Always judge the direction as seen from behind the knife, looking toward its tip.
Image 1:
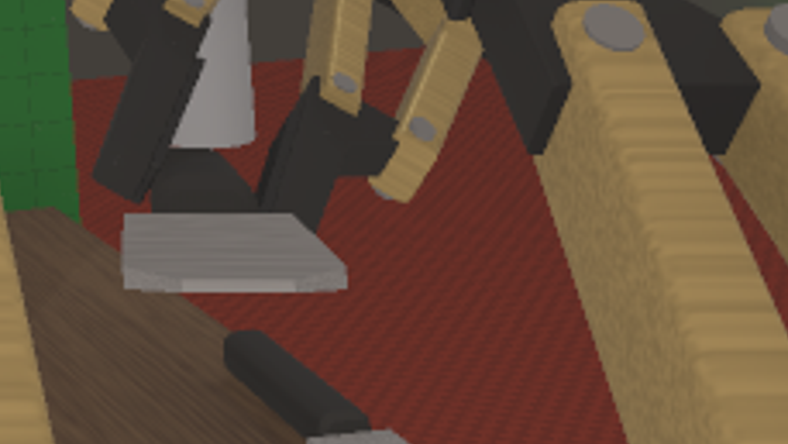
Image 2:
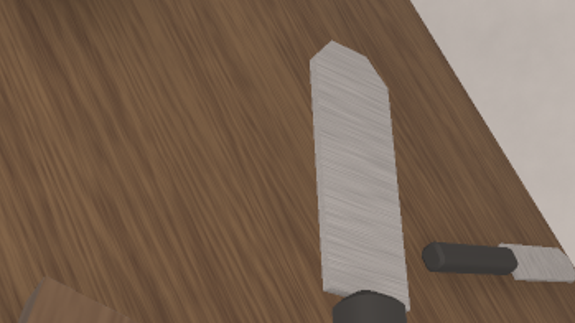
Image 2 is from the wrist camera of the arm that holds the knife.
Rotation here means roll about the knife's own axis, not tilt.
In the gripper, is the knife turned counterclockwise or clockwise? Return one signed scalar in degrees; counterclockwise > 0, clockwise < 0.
-31

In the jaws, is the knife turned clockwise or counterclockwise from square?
Clockwise
